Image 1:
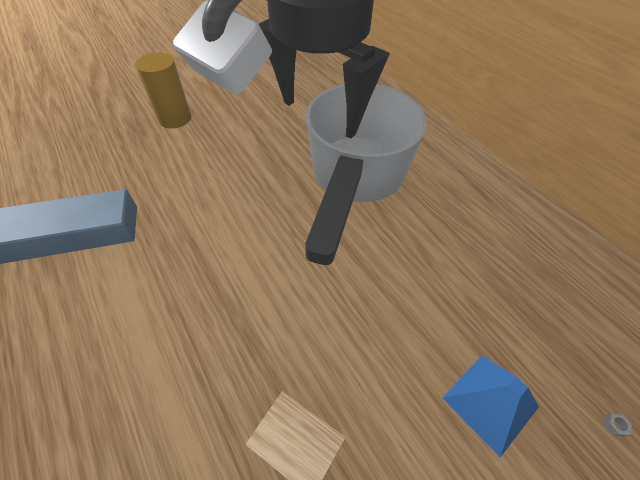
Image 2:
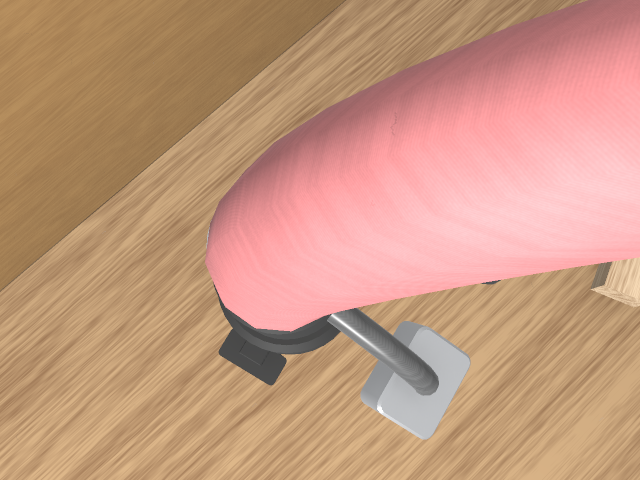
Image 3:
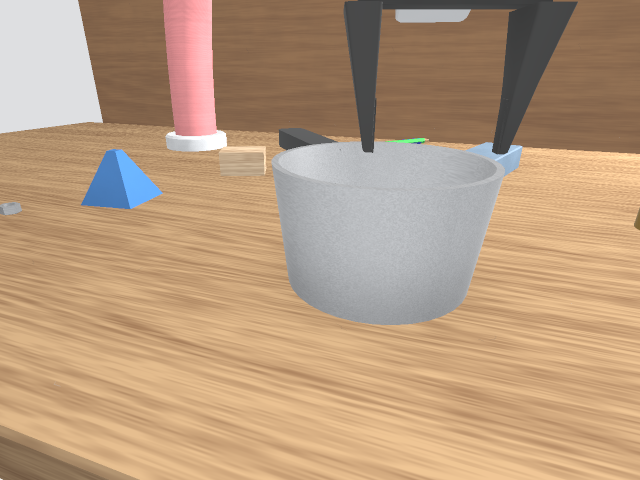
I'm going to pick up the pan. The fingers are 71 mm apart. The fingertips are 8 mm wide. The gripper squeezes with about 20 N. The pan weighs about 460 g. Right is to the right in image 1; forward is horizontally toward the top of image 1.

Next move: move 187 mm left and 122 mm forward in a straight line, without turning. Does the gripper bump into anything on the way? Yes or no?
Yes
